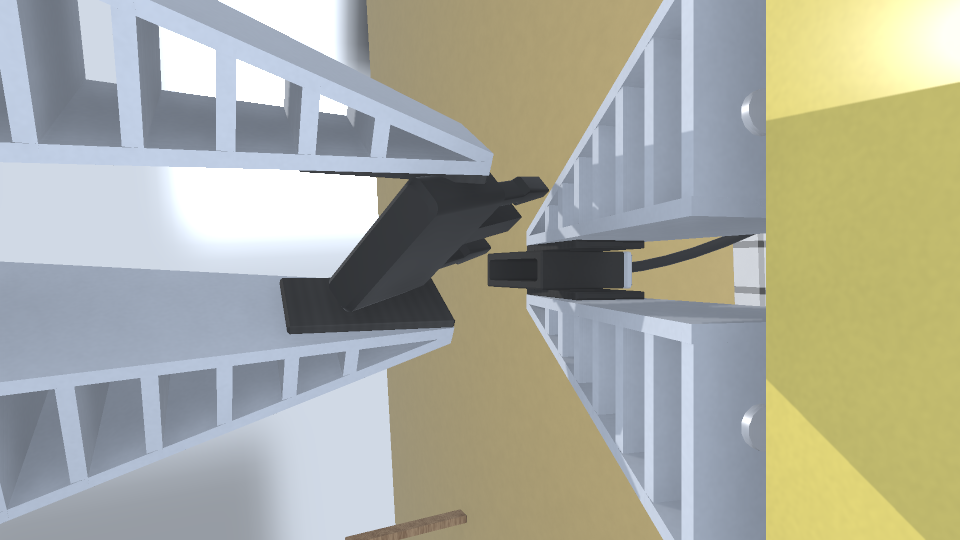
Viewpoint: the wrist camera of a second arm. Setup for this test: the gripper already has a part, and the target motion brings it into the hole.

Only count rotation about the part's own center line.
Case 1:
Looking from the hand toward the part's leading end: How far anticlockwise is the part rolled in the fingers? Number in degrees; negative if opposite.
-27.9
